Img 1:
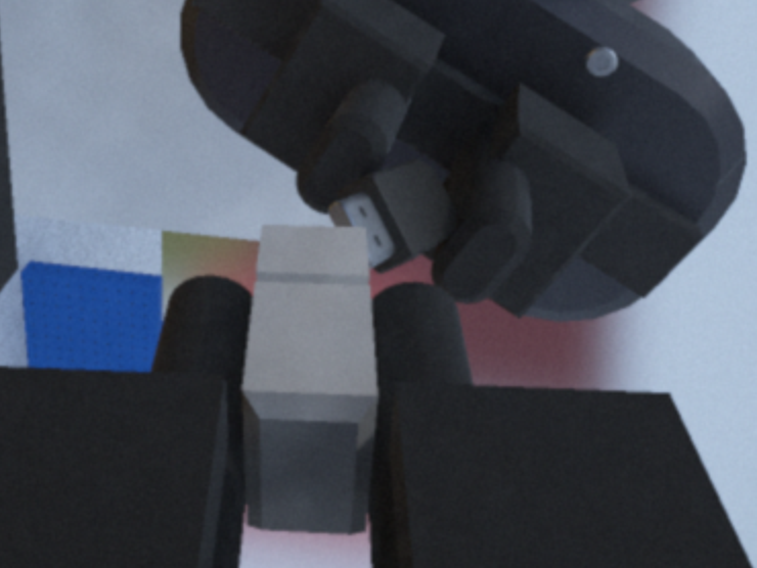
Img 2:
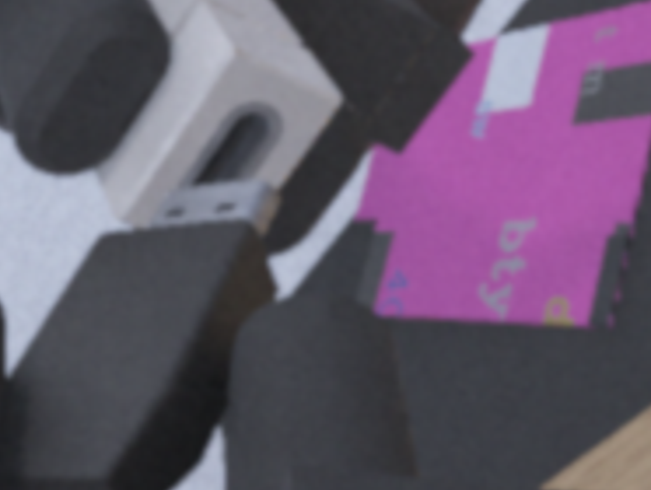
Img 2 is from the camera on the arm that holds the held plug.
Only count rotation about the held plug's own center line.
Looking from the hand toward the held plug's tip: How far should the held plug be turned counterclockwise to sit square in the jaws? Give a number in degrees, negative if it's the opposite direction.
-25

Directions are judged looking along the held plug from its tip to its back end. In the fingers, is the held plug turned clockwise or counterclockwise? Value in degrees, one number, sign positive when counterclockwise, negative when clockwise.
-25

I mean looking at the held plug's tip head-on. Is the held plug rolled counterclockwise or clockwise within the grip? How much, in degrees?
25° clockwise
